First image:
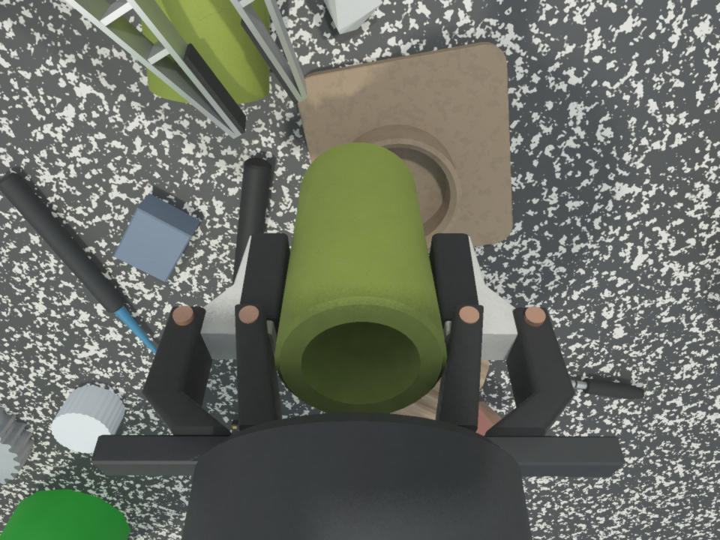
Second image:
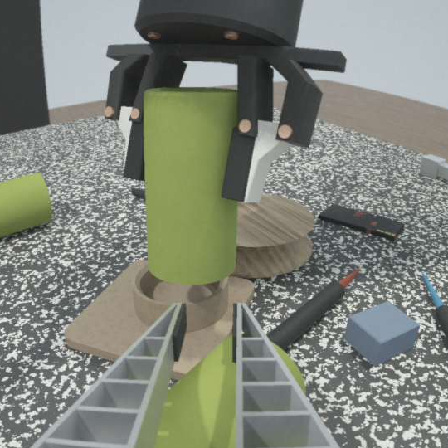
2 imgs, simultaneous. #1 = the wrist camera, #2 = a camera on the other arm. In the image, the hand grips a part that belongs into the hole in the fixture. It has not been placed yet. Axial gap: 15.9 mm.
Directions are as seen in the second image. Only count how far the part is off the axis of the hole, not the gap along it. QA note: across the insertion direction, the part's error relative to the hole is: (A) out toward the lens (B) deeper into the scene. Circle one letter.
A
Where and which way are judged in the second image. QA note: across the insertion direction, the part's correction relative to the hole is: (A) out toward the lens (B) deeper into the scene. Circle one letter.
B
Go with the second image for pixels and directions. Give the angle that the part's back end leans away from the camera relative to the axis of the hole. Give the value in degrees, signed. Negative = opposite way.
4.9
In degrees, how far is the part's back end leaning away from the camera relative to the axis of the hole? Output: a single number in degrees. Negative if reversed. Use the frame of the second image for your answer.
4.9
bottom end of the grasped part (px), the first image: (358, 196)
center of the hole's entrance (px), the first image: (397, 201)
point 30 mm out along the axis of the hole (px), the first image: (402, 242)
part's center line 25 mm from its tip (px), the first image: (358, 240)
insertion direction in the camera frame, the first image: [0.00, -0.52, 0.85]
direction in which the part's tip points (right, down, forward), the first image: [-0.02, -0.60, 0.80]
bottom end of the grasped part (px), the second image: (191, 264)
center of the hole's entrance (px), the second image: (179, 277)
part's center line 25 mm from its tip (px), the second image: (191, 208)
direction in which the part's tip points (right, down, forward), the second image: [-0.04, 0.91, 0.40]
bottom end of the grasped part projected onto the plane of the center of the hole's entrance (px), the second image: (193, 295)
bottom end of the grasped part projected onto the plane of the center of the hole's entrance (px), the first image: (358, 177)
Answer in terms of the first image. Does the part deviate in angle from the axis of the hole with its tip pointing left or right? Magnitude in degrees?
0.7° left
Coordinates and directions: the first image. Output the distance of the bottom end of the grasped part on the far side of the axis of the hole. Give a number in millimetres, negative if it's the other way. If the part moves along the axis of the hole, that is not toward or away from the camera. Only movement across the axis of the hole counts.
-9.9
